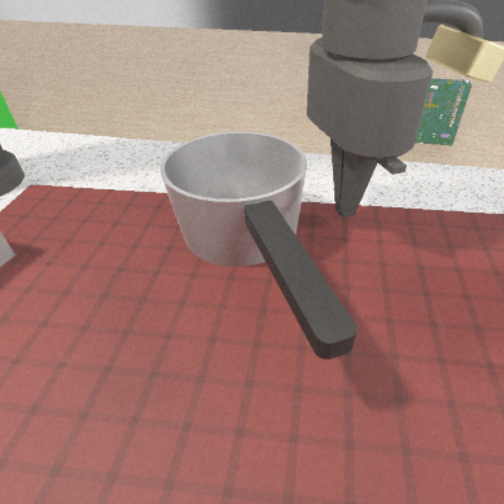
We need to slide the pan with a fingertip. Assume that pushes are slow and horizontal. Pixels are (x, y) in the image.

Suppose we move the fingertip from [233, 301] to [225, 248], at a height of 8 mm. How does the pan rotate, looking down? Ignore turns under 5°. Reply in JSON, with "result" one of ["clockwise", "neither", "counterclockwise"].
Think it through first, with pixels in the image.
In the image, it goes mostly up.
The center of mass is at [241, 208]. Projected to the push's height, it's at [242, 227].
The push's line passes left of the center of mass.
Pushing up, left of the center of mass, turns it clockwise.
Answer: {"result": "clockwise"}
